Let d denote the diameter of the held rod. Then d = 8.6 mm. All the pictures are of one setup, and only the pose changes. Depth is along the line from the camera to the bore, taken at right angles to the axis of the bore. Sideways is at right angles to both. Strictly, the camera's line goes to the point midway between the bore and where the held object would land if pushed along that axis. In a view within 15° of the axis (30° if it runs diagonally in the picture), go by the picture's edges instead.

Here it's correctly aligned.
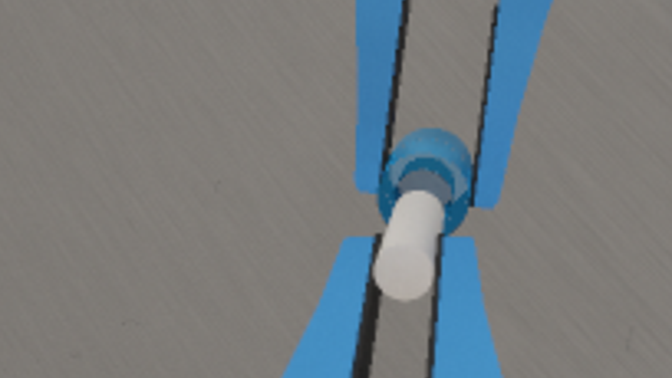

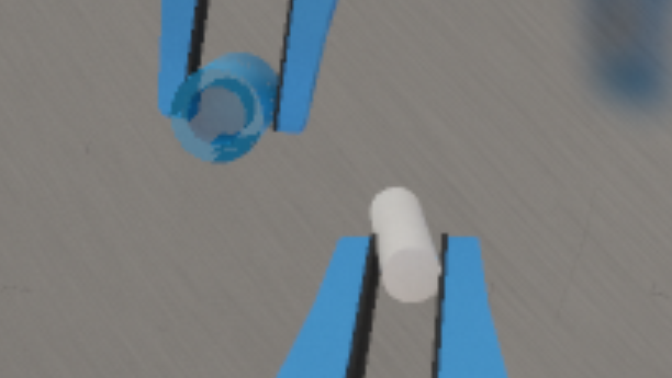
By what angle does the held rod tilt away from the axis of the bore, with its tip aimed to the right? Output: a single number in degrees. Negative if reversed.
-7
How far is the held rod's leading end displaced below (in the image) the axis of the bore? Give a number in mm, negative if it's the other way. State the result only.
15.2
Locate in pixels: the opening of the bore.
(216, 116)
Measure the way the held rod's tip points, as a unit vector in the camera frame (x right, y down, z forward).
[-0.16, -0.13, 0.98]

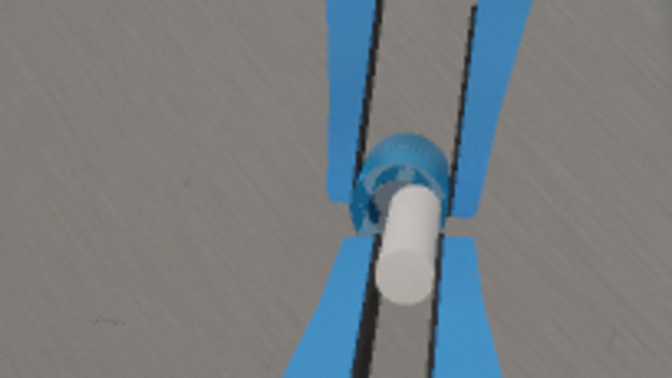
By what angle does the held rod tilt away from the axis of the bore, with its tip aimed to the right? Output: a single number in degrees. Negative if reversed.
-1
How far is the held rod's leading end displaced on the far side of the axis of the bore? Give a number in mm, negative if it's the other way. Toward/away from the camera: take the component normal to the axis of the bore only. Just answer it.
-1.1
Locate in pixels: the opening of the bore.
(398, 209)
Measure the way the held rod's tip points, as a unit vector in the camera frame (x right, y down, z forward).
[-0.02, -0.15, 0.99]

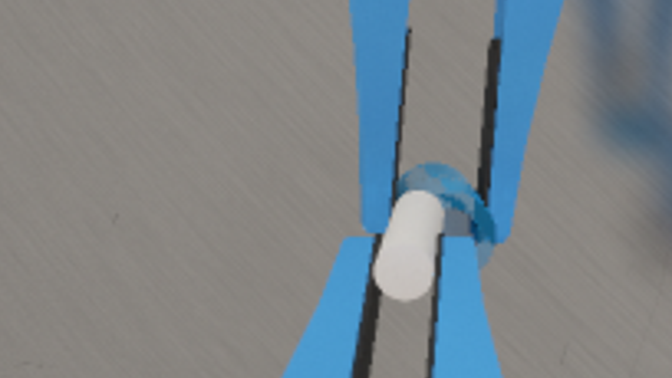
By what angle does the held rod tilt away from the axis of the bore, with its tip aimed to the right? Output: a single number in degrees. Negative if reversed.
10
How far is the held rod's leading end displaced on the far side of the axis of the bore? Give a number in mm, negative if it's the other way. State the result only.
-7.9
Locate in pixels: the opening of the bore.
(449, 237)
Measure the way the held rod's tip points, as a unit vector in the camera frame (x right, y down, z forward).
[0.01, -0.10, 1.00]

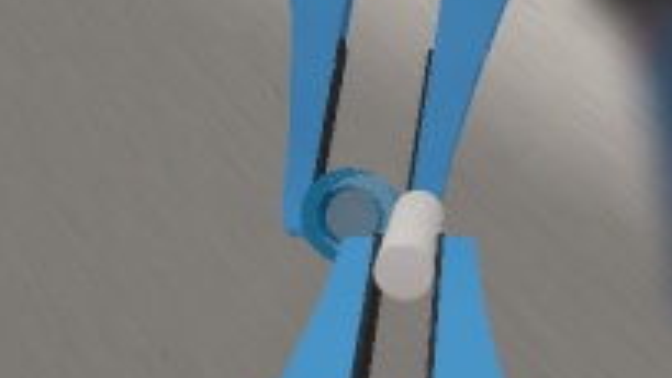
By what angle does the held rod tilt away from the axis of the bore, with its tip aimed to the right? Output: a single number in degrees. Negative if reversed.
1
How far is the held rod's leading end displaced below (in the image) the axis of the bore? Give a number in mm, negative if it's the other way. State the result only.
-0.2
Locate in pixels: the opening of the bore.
(347, 215)
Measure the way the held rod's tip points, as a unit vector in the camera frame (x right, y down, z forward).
[0.01, -0.10, 1.00]

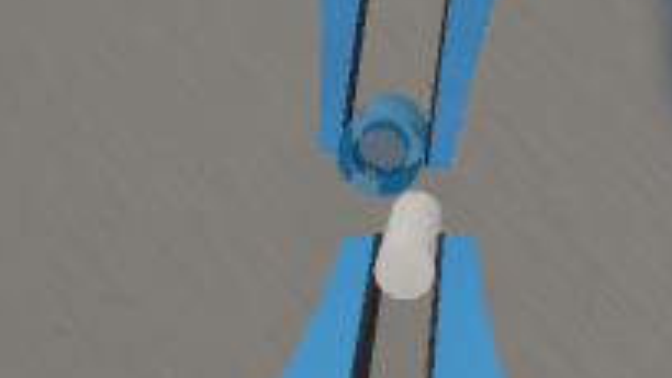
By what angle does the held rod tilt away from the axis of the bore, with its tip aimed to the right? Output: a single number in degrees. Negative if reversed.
-1
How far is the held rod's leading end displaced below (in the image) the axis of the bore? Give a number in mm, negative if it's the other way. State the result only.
4.0
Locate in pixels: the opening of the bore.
(379, 155)
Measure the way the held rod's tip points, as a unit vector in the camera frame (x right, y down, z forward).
[-0.01, -0.09, 1.00]

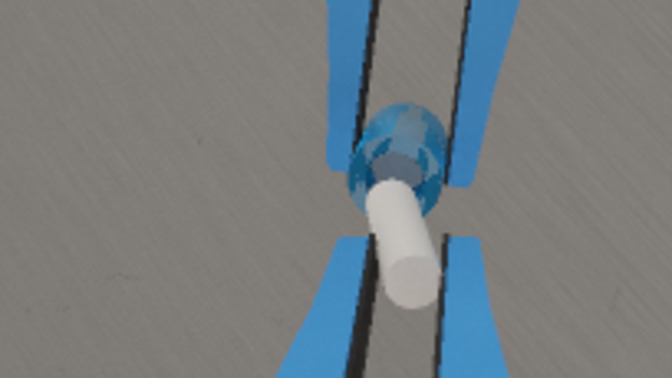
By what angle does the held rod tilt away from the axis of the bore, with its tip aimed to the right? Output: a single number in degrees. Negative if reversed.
-12
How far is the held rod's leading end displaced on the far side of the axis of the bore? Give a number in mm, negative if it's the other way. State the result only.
1.5
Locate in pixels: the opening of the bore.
(394, 180)
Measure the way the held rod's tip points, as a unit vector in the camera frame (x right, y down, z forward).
[-0.19, -0.21, 0.96]

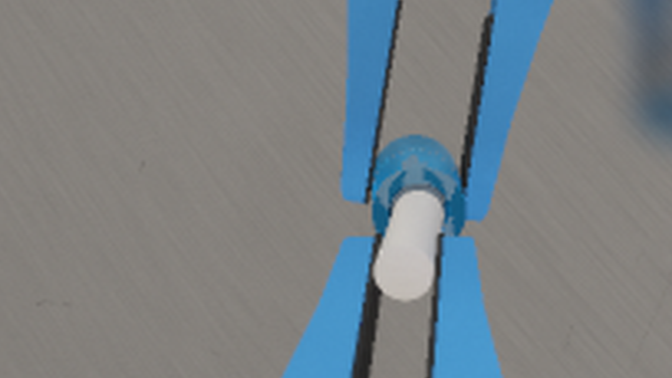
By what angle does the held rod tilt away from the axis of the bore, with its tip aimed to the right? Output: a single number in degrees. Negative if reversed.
6
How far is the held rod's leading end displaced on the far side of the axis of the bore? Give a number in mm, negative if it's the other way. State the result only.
-1.4
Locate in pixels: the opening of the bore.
(419, 211)
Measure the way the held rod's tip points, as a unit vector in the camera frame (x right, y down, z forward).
[0.01, -0.10, 1.00]
